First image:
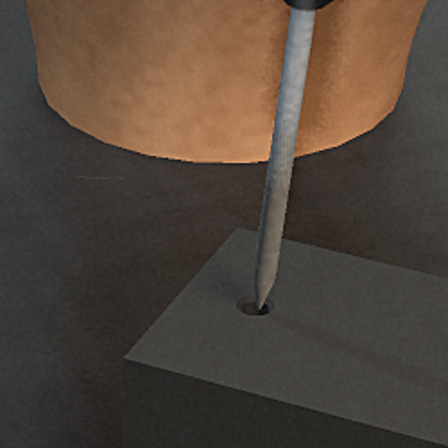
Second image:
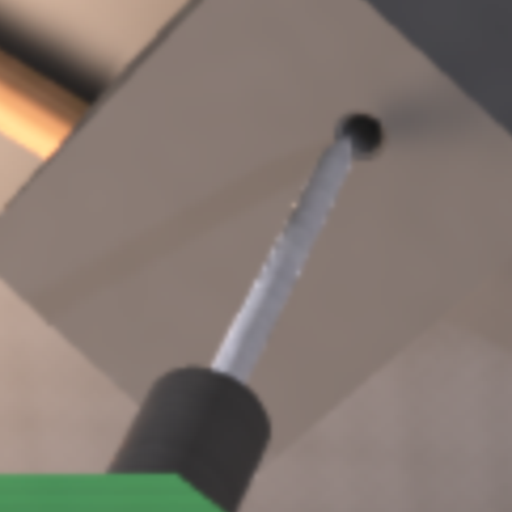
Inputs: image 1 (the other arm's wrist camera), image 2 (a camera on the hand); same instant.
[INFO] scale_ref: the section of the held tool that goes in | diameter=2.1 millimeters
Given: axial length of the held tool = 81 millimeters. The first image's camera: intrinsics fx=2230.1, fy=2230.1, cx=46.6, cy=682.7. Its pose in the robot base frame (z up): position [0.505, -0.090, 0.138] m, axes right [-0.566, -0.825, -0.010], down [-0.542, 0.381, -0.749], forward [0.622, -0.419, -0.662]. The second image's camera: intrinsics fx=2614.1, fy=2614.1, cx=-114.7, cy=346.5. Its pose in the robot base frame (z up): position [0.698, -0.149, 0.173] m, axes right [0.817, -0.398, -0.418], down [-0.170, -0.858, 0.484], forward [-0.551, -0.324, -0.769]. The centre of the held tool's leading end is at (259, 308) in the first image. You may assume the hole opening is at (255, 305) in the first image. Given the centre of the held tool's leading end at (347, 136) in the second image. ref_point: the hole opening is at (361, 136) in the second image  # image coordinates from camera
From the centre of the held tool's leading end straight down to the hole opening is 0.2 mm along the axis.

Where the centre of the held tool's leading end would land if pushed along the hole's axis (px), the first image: (259, 310)
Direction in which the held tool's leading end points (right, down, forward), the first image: [-0.07, 0.78, 0.62]
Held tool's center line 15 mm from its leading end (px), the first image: (282, 151)
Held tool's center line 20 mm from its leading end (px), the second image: (257, 317)
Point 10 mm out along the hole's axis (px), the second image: (313, 208)
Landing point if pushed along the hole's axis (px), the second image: (348, 135)
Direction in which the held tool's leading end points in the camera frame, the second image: [0.38, -0.57, 0.73]
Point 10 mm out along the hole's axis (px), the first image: (261, 205)
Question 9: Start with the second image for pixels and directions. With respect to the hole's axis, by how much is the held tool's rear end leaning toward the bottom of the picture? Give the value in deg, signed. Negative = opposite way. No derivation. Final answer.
5
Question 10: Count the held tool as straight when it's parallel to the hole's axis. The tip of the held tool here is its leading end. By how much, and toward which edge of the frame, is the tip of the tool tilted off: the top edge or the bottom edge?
5° toward the top edge
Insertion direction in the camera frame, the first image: [0.01, 0.75, 0.66]
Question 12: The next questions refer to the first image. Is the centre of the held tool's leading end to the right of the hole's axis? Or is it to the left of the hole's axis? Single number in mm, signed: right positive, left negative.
0
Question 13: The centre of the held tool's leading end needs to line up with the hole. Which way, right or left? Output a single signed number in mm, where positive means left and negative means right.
0
